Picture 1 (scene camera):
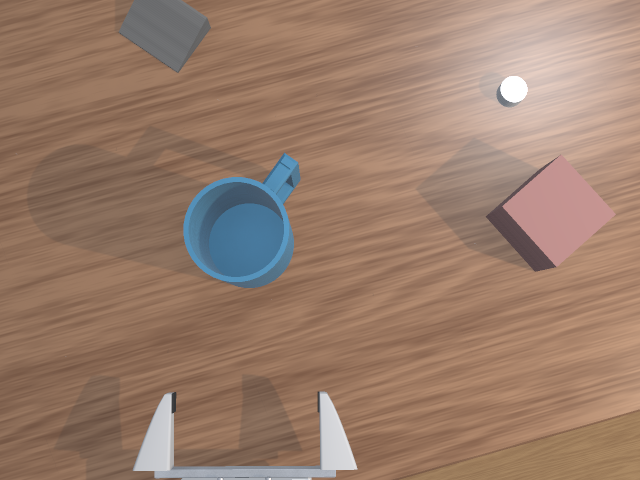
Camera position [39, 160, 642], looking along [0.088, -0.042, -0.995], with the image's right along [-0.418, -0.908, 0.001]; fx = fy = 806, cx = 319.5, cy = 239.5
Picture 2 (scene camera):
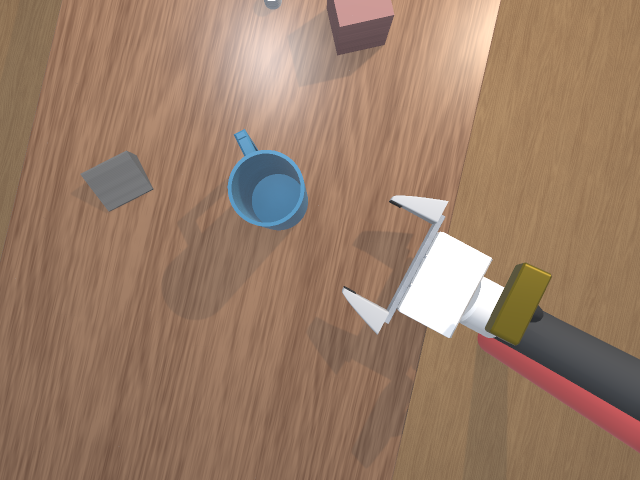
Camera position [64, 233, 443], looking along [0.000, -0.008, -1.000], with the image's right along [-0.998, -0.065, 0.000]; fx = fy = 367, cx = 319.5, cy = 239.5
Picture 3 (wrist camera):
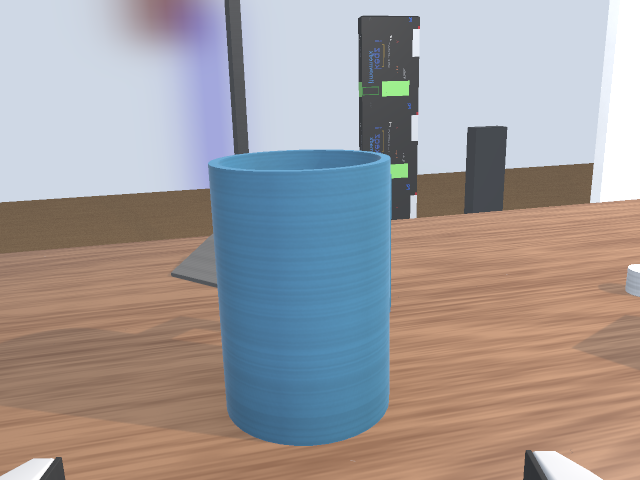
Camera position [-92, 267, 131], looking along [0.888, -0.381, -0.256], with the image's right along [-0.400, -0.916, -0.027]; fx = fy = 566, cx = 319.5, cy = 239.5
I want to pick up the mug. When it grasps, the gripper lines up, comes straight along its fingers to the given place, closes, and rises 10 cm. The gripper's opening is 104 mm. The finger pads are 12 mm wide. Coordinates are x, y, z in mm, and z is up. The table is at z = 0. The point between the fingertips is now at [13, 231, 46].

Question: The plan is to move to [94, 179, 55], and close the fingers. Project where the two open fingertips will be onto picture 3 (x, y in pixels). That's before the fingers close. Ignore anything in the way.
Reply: [206, 295] and [476, 290]

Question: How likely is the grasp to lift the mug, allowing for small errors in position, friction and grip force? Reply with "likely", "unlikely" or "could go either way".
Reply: unlikely
